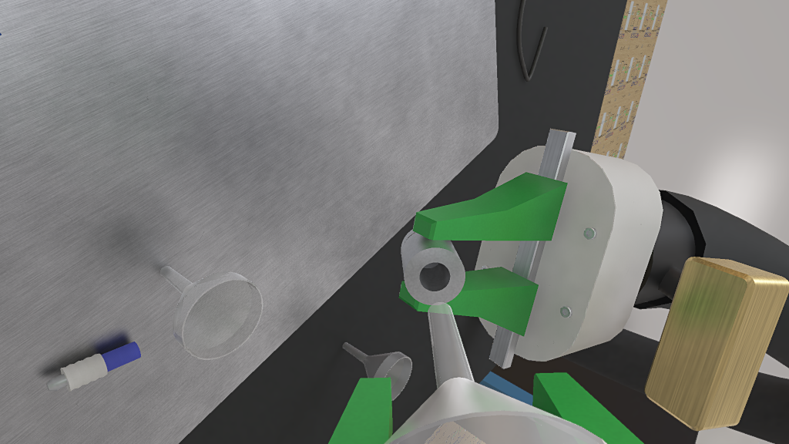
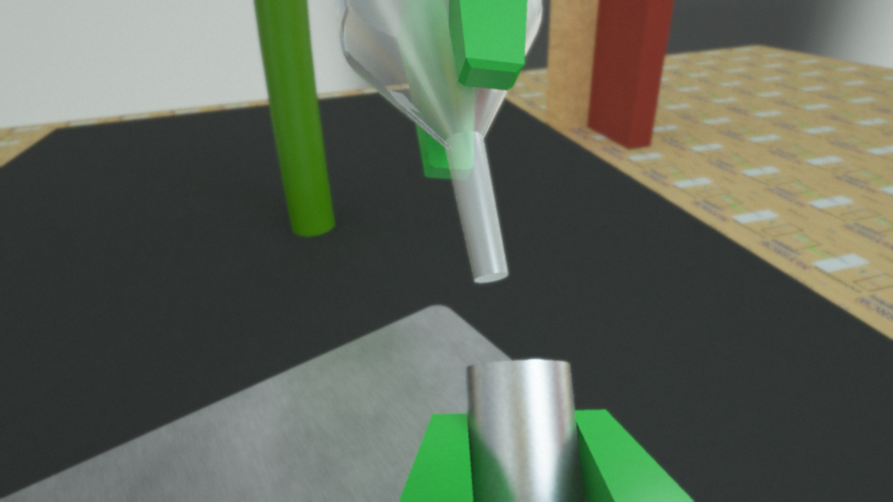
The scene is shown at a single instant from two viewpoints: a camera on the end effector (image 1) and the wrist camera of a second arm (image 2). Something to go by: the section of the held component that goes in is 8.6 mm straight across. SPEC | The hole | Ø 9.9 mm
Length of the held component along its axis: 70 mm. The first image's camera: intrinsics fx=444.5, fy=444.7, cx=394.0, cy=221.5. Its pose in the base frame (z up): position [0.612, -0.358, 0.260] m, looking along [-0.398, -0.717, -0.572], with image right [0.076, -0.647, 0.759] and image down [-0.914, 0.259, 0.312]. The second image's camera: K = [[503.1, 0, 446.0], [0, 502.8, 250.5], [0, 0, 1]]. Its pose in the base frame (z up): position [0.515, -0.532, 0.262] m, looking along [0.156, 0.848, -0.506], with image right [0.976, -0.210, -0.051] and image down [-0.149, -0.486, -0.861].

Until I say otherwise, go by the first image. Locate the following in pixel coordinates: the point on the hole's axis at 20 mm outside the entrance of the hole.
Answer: (442, 303)
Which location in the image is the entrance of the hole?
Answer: (434, 277)
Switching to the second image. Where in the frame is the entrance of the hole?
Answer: (516, 366)
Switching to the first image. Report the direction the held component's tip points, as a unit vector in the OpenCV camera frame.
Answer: [-0.03, -0.38, 0.92]
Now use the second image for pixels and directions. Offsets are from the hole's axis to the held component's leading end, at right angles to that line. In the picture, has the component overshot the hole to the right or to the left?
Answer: It has overshot to the left.
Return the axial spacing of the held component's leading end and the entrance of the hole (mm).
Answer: 17.6 mm
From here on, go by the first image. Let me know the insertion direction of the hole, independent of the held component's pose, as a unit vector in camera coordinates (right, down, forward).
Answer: [-0.02, -0.24, 0.97]
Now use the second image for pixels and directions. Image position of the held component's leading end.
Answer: (491, 277)
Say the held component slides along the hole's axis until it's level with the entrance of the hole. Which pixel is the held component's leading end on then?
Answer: (496, 367)
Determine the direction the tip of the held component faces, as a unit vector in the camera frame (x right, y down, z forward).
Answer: [0.17, 0.94, -0.29]
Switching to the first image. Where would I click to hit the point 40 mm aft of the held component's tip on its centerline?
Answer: (464, 425)
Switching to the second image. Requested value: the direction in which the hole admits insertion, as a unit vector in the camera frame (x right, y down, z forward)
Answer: [0.02, 0.94, -0.33]
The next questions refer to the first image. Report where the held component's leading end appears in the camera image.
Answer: (439, 312)
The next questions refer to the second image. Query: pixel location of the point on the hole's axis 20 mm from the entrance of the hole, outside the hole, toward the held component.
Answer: (510, 266)
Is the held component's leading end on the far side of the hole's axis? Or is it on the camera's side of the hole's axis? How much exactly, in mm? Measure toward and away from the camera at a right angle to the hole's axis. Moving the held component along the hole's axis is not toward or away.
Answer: Camera's side, 0.7 mm
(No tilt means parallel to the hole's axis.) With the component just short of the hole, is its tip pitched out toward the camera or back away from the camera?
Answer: Back away from the camera
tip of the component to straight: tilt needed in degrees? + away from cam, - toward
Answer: -3°
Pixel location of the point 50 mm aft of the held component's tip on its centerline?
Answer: (449, 69)
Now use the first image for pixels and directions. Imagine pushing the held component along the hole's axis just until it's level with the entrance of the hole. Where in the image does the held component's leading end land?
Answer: (433, 288)
